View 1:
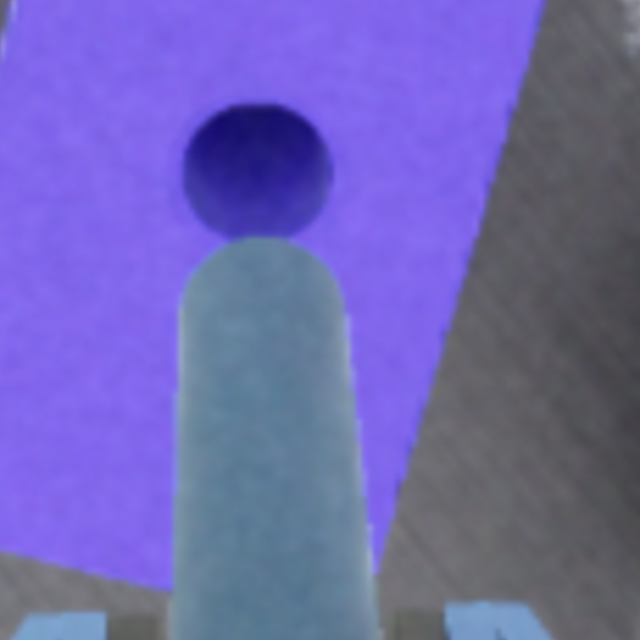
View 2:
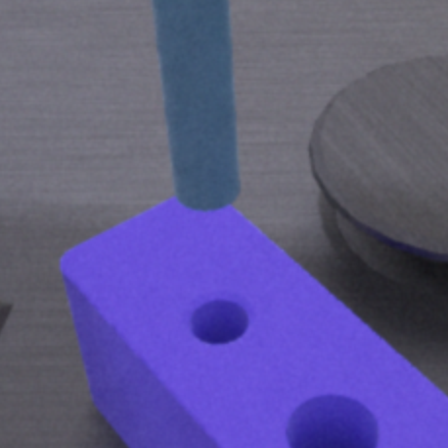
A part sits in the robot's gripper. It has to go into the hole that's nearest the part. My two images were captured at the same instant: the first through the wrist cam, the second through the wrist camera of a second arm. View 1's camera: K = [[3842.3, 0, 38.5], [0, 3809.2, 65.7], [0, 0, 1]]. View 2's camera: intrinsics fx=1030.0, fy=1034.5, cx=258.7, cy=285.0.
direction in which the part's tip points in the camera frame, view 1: [0.04, -0.26, 0.97]
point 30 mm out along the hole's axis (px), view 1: (262, 353)
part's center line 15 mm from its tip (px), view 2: (198, 90)
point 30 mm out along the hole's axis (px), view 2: (204, 152)
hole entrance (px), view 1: (257, 178)
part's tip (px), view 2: (207, 189)
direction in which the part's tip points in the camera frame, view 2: [0.03, 0.69, 0.73]
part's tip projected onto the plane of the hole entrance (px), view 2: (218, 317)
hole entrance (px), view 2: (218, 317)
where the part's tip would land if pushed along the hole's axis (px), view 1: (257, 178)
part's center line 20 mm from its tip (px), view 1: (267, 455)
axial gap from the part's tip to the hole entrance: 24 mm
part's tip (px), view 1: (262, 315)
